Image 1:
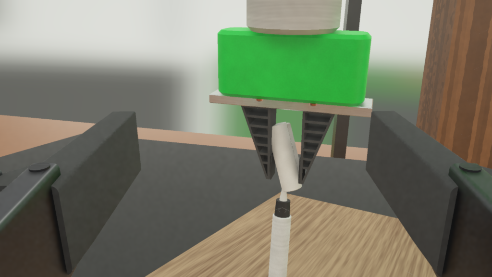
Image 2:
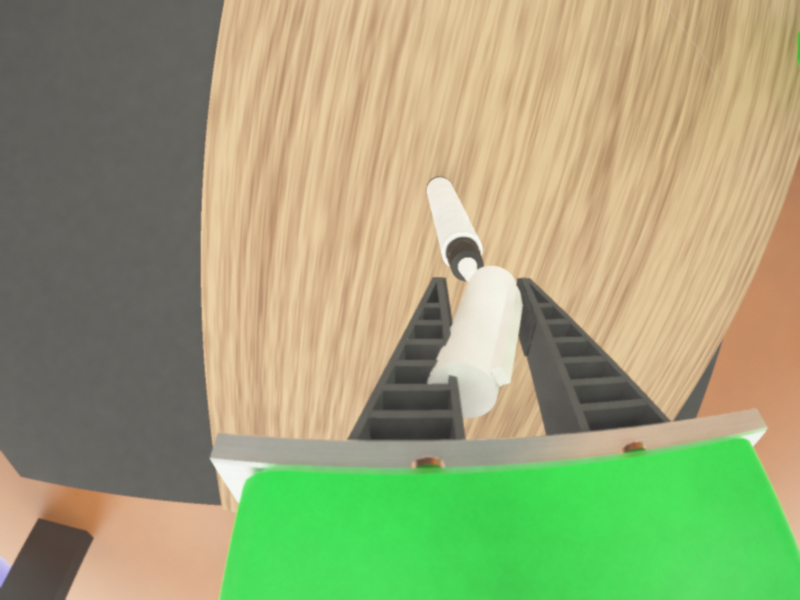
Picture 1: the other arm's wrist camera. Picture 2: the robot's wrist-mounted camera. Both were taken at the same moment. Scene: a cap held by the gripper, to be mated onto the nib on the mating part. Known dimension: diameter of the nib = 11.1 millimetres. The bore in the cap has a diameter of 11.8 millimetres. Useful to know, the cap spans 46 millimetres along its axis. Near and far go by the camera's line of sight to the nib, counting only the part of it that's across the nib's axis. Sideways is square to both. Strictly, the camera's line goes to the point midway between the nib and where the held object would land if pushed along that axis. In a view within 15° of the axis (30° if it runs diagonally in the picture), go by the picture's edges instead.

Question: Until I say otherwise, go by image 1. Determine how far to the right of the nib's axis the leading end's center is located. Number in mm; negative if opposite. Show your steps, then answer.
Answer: Leading end at x=292, y=188, nib at x=284, y=190
Gap along the axis ≈ 2.7 mm
Pushed straight on, it lands at x=291, y=192
Its miss has a component of 7.9 px right
Scale that way ≈ 1.45 px/mm
Offset = 7.9 / 1.45 = 5.4 mm
Answer: 5.4
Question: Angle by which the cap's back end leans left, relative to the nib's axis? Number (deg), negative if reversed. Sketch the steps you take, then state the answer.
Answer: Leading end at x=292, y=188
30 mm back along its center line: x=281, y=146
If it were straight, that would be at x=295, y=146
The difference has a component of 13.7 px left
At about 1.48 px/mm, that's 13.7 / 1.48 = 9.3 mm
Its back end leans asin(9.3 / 30) = 18° that way, so its leading end points right
Answer: 18
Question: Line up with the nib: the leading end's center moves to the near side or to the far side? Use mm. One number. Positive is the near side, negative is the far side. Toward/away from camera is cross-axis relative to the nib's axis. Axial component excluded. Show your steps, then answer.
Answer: Image 1: leading end at x=292, y=188, nib at x=284, y=190
Image 2: leading end at x=492, y=288, nib at x=471, y=276
Let g be the gap along the axis, d the offset away from image 1's camera, and s the offset to the right in image 1
s ≈ 5.5 mm
In image 1 it looks 1.6 mm out along the axis: 0.95 g + 0.31 d = 1.6
In image 2 it looks 5.0 mm out along the axis: 0.45 g - 0.88 d + 0.17 s = 5.0
Solving: g = 2.7 mm, d = -3.2 mm
Answer: -3.2
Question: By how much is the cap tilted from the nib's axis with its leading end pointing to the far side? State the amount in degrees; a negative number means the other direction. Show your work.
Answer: If it were straight, the cap would be seen about 72° from end-on
It's seen about 75° from end-on
Its back end leans 75 - 72 = 3° to the far side, so its leading end points to the near side
Answer: -3
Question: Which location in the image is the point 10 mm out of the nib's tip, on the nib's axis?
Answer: x=285, y=176
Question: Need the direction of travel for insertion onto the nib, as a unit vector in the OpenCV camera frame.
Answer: [-0.05, 0.98, 0.19]
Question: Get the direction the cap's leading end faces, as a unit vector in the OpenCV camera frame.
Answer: [0.25, 0.96, 0.11]
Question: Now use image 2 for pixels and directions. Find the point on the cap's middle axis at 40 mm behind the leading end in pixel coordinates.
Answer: x=467, y=374
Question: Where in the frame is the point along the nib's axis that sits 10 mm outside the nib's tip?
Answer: x=476, y=292
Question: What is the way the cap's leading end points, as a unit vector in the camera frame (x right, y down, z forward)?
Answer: [0.31, -0.46, 0.83]
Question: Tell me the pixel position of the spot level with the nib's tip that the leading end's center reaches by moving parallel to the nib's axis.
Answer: x=491, y=283
